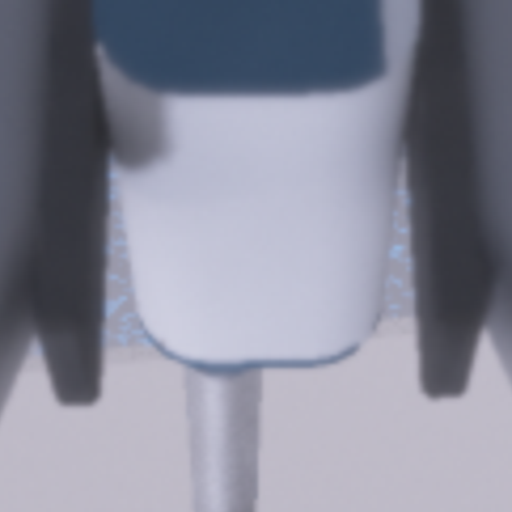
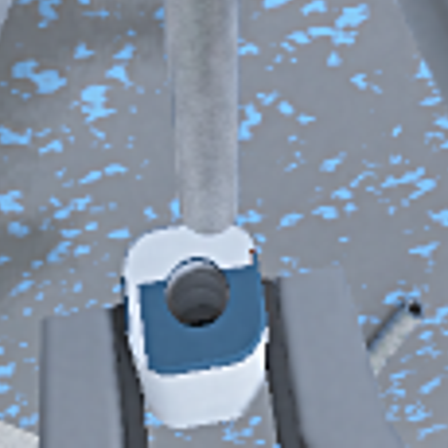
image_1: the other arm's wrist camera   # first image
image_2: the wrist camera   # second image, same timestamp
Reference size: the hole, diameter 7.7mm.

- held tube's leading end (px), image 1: (222, 339)
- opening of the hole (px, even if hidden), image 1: (252, 261)
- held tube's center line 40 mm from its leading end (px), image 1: (224, 482)
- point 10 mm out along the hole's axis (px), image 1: (253, 320)
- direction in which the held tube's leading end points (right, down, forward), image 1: [0.03, -0.53, -0.85]
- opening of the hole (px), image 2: (197, 291)
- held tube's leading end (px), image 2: (208, 204)
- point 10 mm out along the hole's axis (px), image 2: (194, 270)
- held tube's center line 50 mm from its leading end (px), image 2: (200, 7)
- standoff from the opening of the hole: 21.6 mm
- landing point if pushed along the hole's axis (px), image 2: (213, 257)
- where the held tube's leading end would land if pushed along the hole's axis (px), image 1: (215, 215)
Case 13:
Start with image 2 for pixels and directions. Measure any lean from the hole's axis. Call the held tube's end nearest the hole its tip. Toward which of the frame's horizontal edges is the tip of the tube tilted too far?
Toward the bottom edge
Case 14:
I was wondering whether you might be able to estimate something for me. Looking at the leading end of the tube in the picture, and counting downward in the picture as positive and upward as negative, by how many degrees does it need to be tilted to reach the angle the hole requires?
-3°
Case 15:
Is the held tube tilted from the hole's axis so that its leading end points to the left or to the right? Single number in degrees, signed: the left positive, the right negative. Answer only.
1
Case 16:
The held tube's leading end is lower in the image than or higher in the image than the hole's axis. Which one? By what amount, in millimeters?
higher, 3.9 mm
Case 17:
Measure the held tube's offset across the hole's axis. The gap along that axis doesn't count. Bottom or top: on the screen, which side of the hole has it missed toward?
top
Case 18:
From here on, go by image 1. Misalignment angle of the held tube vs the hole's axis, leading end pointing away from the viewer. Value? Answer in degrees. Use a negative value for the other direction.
-3
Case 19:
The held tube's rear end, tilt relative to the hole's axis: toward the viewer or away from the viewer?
away
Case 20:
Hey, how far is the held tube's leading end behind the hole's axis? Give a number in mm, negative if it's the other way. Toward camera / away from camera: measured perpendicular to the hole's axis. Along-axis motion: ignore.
3.6
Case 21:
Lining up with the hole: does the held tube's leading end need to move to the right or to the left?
right
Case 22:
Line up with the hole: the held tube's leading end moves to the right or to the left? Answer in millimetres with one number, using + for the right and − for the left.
2.4
